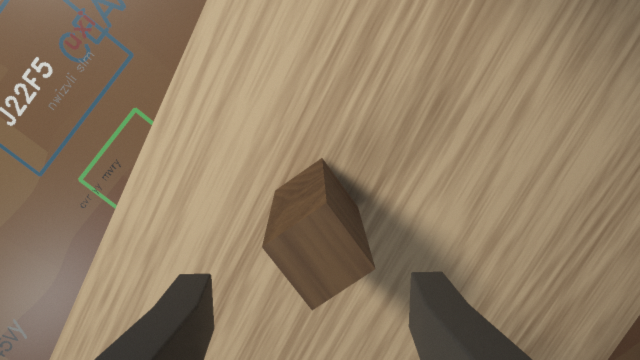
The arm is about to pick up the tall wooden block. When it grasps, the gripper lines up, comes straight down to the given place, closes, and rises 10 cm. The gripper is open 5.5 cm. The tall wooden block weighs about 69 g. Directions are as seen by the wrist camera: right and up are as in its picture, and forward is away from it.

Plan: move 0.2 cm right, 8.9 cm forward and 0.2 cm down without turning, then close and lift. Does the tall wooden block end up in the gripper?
Yes
